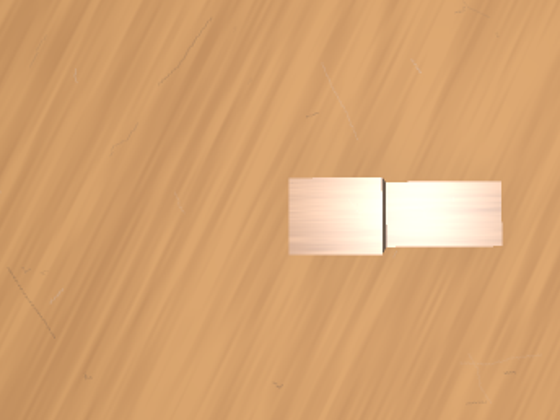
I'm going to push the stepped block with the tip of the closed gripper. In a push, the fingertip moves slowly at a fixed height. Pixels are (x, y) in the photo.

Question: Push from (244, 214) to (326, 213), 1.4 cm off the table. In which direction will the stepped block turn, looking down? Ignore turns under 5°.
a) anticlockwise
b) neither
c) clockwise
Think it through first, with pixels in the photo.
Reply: In the photo, it goes mostly right.
The center of mass is at (366, 214).
The push's line passes through the center of mass.
Pushing right, through the center of mass, slides it with almost no turn.
Answer: b
